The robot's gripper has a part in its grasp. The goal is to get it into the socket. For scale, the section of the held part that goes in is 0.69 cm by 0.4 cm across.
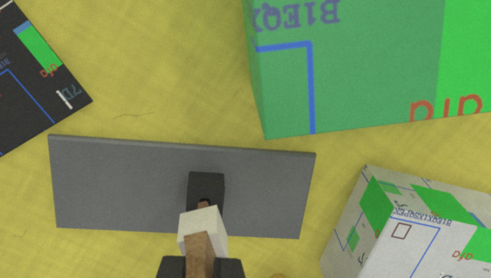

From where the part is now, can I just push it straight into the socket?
Not yet. Twist the part 21° clockwise, as seen from its rear end. Then push it straight in.
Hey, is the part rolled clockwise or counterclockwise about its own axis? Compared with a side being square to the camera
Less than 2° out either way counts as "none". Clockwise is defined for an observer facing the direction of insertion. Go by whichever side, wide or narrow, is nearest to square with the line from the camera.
Counterclockwise
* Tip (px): (204, 208)
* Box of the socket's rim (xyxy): [198, 197, 210, 213]
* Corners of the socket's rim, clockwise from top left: (200, 197), (210, 198), (209, 213), (198, 212)
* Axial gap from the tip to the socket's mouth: 1.8 mm
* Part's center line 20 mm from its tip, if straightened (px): (203, 241)
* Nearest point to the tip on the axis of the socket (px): (204, 208)
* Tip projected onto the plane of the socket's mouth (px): (204, 205)
